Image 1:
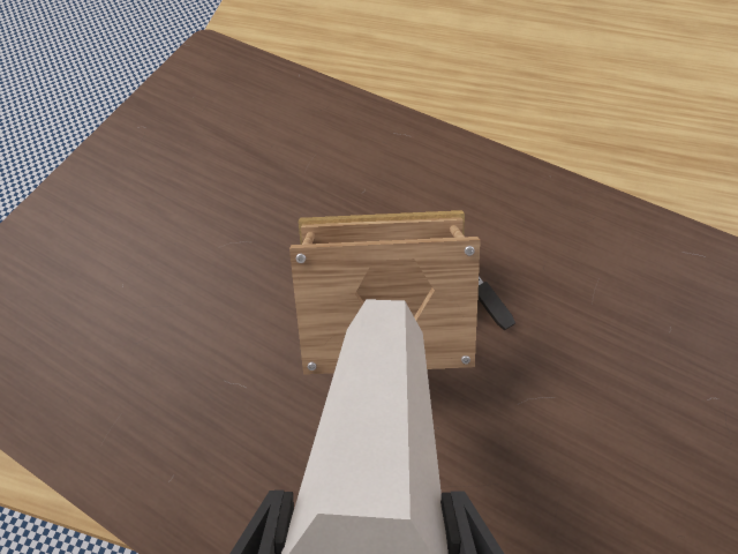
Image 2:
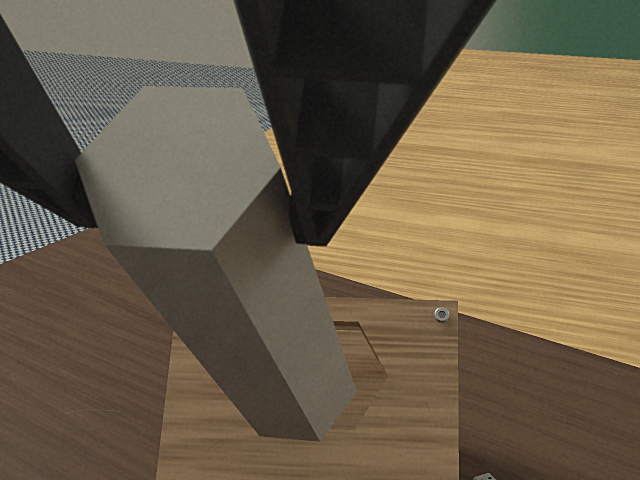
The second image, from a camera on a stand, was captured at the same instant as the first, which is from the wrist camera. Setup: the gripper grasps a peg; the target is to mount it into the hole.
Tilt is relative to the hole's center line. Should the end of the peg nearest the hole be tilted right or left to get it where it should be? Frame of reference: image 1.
left
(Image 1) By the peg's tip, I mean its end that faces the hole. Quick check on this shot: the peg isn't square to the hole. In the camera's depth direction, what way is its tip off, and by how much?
Away from the camera, 4.9°
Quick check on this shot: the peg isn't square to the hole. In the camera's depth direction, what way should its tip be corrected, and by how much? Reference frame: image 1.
Toward the camera, 4.9°
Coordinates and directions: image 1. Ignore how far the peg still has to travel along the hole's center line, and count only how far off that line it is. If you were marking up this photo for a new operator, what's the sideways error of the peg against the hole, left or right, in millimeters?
Left, 7.4 mm
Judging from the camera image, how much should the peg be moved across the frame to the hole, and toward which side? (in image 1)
7.4 mm toward the right
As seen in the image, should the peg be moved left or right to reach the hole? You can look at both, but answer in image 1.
Right
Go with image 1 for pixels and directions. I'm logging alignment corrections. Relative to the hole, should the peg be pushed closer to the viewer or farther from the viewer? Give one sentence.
It should be pushed closer to the viewer.
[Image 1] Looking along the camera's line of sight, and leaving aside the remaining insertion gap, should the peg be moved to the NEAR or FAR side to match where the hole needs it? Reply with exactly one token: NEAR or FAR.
NEAR
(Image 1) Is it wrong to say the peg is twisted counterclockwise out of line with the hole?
Yes
